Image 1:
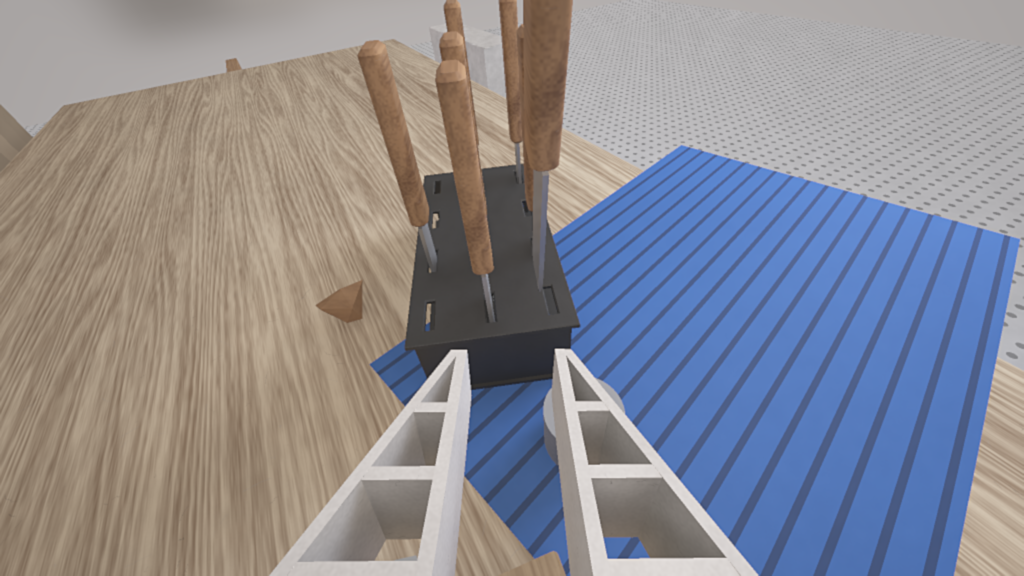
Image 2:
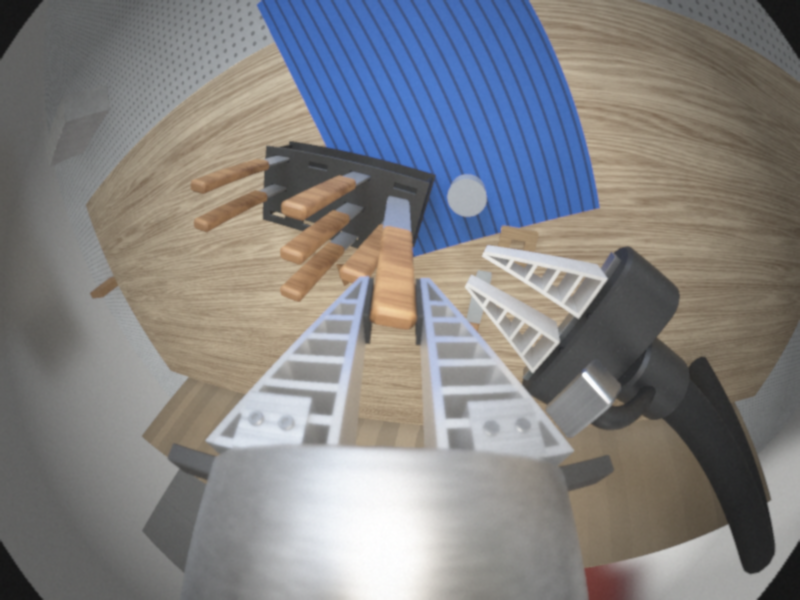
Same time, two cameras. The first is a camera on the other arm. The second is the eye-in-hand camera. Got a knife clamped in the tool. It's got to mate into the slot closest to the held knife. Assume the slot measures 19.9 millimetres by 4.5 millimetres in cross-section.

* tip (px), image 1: [537, 277]
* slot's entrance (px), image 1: [550, 298]
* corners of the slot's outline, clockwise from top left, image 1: [542, 285], [550, 284], [558, 312], [549, 313]
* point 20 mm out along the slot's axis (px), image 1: [550, 269]
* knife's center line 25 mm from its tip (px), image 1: [538, 246]
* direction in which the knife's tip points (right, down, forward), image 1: [0.04, 0.52, 0.85]
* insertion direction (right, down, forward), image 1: [0.07, 0.71, 0.70]
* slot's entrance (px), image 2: [405, 188]
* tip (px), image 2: [398, 198]
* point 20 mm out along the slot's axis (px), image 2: [399, 193]
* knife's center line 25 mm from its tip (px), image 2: [397, 208]
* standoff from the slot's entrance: 14.9 mm
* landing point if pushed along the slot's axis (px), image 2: [402, 194]
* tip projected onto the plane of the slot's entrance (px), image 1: [538, 298]
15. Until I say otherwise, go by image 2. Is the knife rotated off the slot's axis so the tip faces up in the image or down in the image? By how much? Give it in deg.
3 degrees up
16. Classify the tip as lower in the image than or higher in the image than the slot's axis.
lower
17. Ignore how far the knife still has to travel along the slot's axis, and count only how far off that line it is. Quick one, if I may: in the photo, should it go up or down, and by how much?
Up, 5.8 mm
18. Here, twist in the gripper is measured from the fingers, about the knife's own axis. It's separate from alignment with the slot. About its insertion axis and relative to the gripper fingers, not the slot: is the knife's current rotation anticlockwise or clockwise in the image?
clockwise
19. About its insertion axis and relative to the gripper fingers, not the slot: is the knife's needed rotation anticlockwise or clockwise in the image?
anticlockwise
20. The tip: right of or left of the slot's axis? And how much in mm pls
2.4 mm left
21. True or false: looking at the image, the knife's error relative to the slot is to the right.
False
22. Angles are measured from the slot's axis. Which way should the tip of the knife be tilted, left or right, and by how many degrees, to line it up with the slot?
Right, 13 degrees
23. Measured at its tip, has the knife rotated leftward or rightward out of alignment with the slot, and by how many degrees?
Leftward, 13°
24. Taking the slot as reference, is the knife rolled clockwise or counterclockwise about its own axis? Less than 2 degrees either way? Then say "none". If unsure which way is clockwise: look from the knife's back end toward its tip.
none
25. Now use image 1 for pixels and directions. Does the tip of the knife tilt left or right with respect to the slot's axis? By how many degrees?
2 degrees left
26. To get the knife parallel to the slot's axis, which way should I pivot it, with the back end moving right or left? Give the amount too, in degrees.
2 degrees left
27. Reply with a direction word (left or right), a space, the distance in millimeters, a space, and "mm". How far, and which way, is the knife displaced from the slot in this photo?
left 6.2 mm
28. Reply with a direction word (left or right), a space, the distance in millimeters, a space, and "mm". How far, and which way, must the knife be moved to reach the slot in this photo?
right 6.2 mm
